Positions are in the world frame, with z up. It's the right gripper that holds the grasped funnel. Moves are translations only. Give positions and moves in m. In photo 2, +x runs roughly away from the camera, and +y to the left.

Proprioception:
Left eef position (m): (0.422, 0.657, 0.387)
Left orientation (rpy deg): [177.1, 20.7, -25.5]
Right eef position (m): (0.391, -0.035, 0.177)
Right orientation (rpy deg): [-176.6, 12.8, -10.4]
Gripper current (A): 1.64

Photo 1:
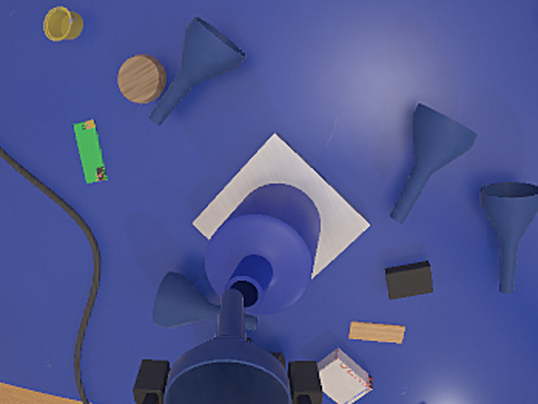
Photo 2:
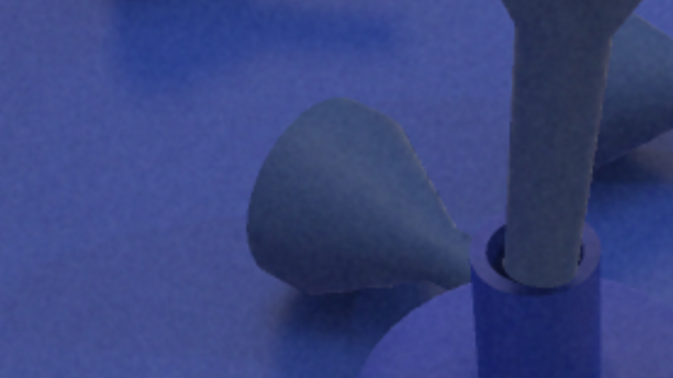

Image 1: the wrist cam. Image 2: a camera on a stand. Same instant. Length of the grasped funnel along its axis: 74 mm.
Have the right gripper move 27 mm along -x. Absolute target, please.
(0.364, -0.035, 0.177)
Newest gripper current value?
1.64 A
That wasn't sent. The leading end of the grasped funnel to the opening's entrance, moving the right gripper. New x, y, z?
(0.396, -0.034, 0.175)
